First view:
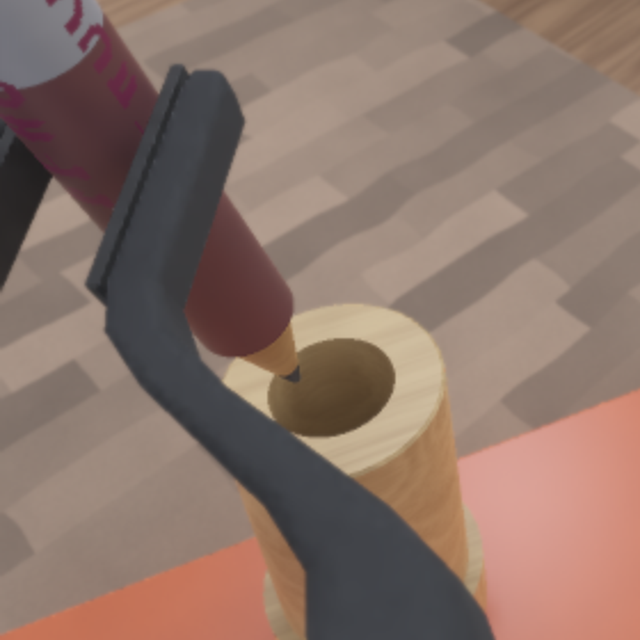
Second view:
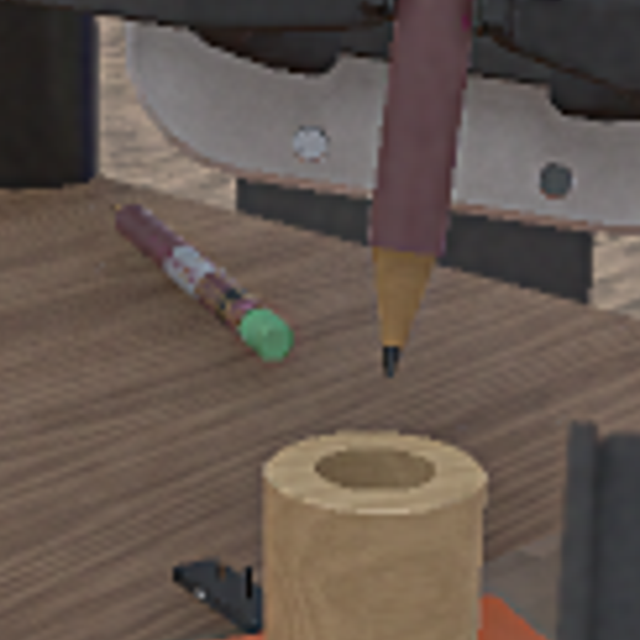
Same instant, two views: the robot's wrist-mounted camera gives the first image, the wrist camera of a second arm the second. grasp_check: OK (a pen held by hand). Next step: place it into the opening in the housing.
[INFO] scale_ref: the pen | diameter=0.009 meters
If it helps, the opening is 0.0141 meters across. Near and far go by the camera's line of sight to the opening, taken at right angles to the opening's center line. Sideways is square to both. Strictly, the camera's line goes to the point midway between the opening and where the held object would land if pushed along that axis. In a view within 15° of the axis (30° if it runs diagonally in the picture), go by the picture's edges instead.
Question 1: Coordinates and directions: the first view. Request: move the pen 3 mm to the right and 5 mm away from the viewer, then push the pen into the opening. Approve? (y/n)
No. Swing the pen's upper end 10 deg to the right and 10 deg away from the viewer, pivoting on its lower end. Then make that move, and guide it straight in.
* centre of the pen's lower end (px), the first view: x=296, y=379
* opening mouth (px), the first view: x=332, y=385
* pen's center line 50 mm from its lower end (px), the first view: x=64, y=79
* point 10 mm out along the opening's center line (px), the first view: x=318, y=330
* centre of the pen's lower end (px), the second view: x=388, y=377
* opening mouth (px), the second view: x=376, y=469
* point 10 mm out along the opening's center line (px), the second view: x=377, y=388
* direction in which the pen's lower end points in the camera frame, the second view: [-0.15, 0.97, 0.17]
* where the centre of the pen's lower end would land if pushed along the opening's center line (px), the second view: x=387, y=451
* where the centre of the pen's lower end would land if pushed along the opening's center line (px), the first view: x=310, y=430
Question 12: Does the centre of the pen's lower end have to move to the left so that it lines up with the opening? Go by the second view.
yes
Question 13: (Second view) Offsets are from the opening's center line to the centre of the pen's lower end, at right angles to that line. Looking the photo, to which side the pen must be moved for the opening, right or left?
Left
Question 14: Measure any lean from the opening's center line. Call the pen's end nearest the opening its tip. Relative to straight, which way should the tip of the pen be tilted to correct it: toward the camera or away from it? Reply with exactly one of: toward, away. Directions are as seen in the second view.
away
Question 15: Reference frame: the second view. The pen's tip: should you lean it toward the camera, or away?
away
